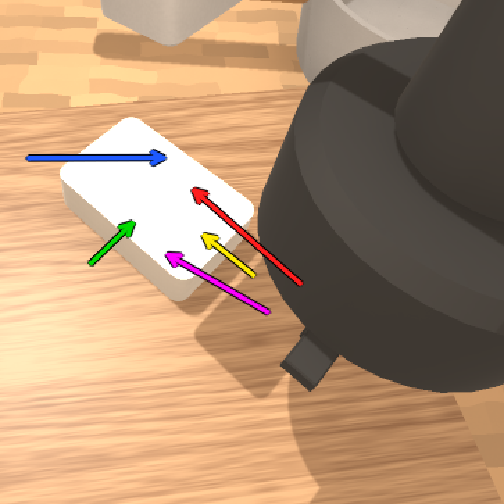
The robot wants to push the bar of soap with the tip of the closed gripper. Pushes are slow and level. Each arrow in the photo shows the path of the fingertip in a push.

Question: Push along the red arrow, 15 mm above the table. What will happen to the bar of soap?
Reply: It slides, and turns counterclockwise by about 15° (seen from above).
